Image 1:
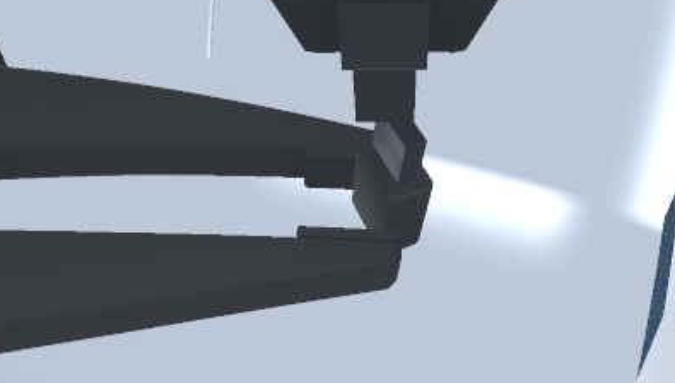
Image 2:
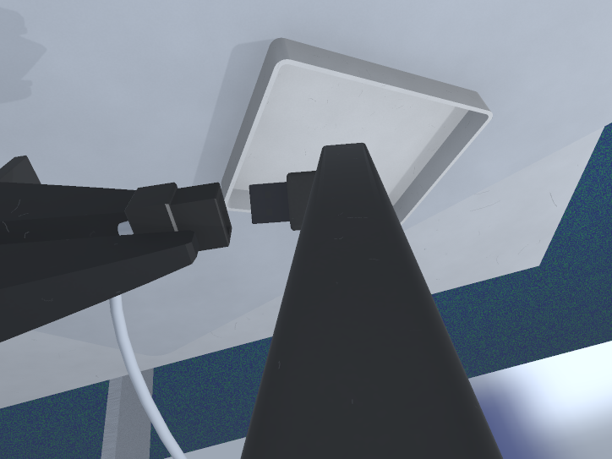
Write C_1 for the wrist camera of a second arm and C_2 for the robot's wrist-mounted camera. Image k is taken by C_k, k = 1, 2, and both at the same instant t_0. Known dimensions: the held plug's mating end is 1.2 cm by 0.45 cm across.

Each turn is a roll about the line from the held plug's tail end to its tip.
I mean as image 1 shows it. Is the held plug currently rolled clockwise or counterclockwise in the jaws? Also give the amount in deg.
Counterclockwise, 27 degrees

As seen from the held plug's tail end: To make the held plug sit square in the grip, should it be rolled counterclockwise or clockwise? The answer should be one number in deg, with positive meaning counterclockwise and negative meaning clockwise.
27

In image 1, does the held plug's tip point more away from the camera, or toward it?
Toward

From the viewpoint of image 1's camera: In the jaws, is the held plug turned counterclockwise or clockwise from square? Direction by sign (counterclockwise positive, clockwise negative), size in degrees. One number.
27

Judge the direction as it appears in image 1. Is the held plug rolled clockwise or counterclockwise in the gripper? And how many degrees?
Counterclockwise, 27 degrees
